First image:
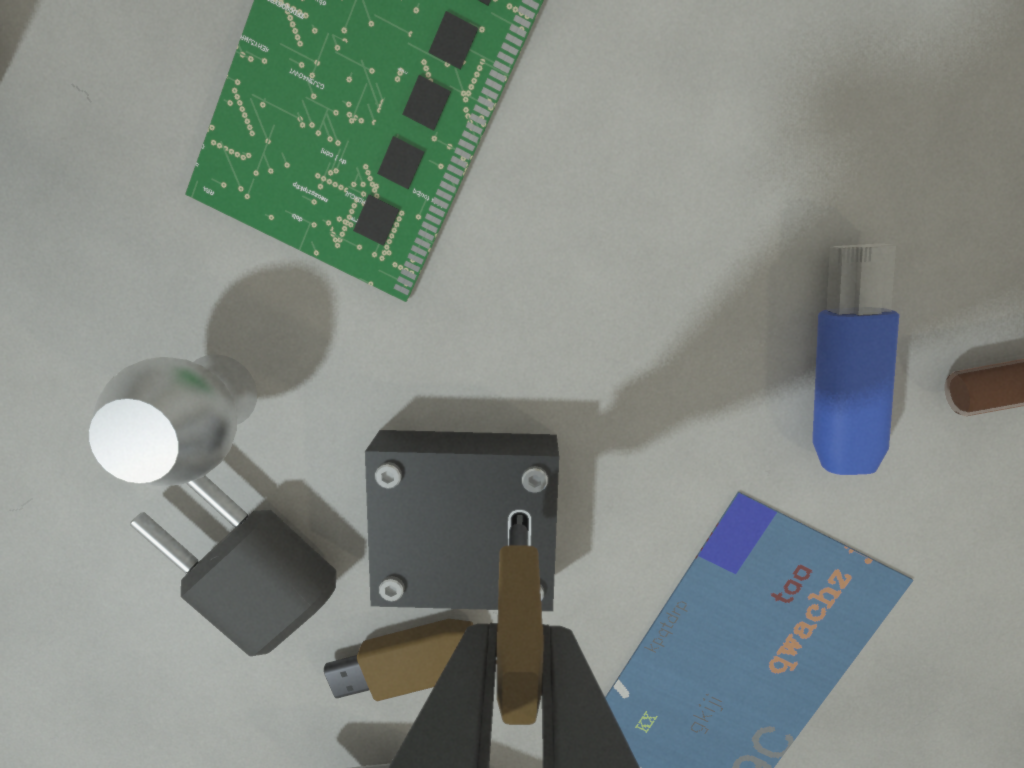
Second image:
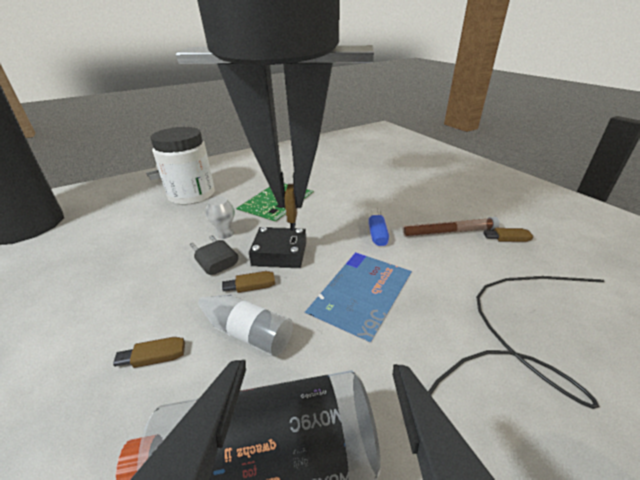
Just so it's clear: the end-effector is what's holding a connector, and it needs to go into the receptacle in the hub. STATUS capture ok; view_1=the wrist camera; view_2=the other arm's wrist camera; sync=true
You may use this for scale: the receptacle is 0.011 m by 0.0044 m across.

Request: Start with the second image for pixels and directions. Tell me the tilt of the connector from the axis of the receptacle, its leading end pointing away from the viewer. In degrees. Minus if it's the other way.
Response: 8
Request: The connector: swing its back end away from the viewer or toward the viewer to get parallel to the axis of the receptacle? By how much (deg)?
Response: Away, 8°
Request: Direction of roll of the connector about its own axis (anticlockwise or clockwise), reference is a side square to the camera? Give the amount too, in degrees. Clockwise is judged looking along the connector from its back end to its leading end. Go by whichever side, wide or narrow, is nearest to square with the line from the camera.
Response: Hard to tell from this view: probably between 33° clockwise and 2° anticlockwise. A closer look or another angle would help.
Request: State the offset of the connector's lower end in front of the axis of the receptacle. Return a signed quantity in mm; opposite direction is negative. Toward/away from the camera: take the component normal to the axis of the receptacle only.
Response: -3.2
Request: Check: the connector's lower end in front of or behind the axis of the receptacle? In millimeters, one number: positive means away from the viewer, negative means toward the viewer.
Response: 3.2
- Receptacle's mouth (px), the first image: [519, 533]
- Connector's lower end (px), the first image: [517, 543]
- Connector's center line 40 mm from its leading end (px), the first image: [519, 688]
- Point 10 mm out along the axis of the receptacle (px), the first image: [518, 553]
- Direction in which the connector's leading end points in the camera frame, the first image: [-0.01, -0.37, 0.93]
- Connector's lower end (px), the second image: [293, 227]
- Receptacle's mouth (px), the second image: [293, 239]
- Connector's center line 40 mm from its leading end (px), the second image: [290, 189]
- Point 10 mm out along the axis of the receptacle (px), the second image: [292, 230]
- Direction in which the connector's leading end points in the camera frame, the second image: [0.00, 0.74, 0.68]
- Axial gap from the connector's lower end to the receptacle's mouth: 11.4 mm
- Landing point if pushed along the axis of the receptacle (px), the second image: [293, 237]
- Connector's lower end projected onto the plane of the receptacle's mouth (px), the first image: [518, 520]
